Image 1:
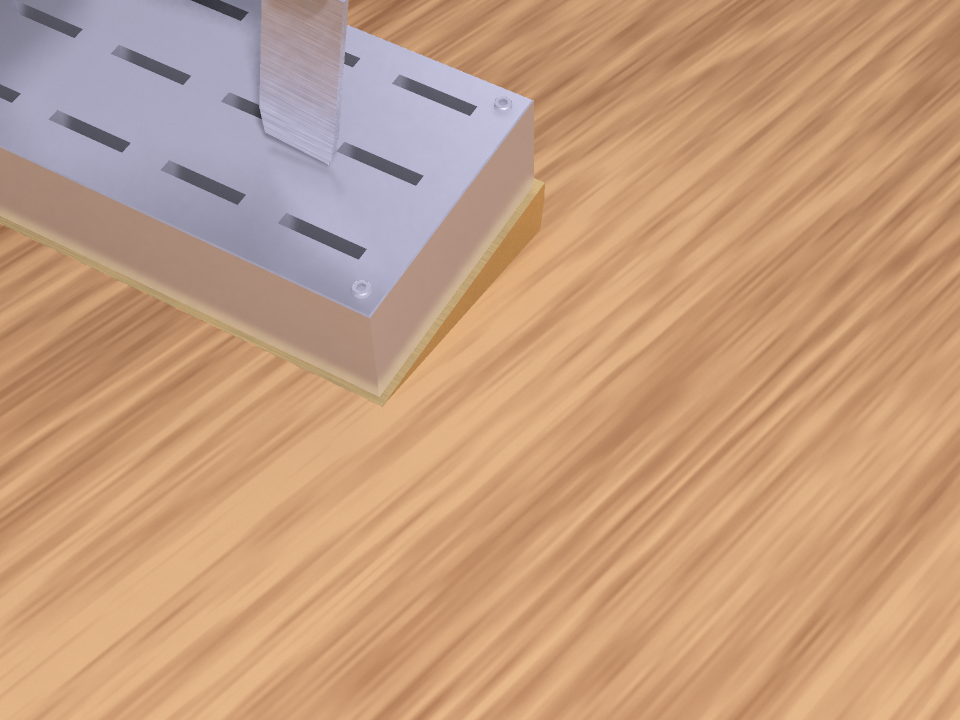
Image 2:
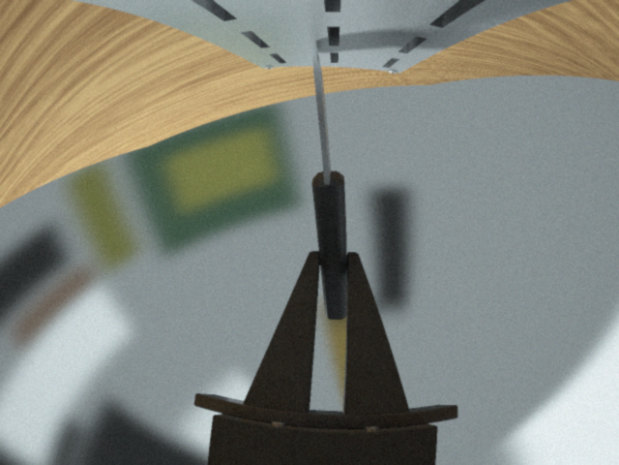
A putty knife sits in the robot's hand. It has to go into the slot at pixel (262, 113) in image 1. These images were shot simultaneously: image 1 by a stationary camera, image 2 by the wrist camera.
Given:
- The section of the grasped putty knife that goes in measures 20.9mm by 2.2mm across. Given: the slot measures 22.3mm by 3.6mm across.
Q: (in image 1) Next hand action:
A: Swing the putty knife's rear end 8 deg left, pivoting on its tip. Move the putty knife 6.9 mm left and 14.9 mm away from the camera. Then slide it straight in.
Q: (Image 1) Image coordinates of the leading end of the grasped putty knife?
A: (297, 146)
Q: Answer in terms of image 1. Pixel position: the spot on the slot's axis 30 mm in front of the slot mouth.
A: (246, 23)
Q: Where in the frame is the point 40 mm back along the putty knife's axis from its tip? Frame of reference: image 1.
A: (303, 19)
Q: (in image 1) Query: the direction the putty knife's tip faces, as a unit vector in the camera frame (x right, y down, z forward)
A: [-0.11, 0.61, 0.78]
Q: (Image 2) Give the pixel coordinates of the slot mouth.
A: (333, 37)
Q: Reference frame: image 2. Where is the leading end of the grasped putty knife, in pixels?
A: (316, 53)
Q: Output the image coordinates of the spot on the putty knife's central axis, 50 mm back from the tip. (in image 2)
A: (327, 173)
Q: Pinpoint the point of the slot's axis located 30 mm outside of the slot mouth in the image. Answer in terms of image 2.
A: (331, 123)
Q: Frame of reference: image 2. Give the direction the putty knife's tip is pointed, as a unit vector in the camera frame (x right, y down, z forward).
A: [-0.11, -0.83, -0.54]
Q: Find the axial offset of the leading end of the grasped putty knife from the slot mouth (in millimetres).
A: 2.4 mm
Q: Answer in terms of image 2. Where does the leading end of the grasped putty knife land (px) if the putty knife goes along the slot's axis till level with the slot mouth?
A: (316, 48)
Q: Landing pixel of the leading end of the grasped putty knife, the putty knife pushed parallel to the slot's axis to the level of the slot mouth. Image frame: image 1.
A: (298, 153)
